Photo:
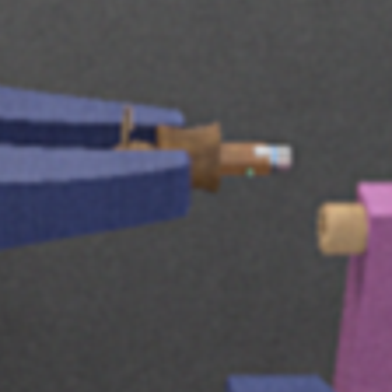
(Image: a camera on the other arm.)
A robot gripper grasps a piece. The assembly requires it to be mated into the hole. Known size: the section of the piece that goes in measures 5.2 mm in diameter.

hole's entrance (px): (323, 228)
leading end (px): (289, 159)
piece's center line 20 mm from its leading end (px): (199, 158)
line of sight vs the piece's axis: 80 deg
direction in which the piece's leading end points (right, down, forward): [1.00, -0.01, 0.00]
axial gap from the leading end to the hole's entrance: 4 mm
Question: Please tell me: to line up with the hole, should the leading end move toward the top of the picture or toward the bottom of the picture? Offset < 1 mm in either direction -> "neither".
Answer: down
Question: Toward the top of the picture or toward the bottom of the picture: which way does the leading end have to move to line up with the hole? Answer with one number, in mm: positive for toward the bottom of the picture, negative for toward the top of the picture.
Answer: 15
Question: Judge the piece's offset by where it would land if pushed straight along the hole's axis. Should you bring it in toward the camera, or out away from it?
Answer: In toward the camera
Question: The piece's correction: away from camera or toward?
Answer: Toward the camera.
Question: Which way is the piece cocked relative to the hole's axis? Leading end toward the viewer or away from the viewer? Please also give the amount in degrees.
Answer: Hard to tell from this view: probably between 8 deg toward and 25 deg away. I'd look again from closer, or from another side.
